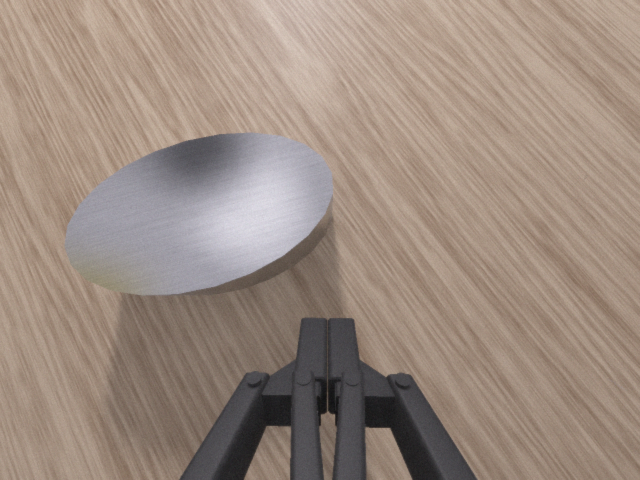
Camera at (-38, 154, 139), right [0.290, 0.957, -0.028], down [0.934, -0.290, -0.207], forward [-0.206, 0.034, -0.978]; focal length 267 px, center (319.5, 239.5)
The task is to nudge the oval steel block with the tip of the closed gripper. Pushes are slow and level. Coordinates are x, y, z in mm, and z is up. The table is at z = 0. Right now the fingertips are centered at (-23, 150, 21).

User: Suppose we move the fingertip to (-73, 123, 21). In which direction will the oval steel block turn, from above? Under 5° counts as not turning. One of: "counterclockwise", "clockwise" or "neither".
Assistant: neither
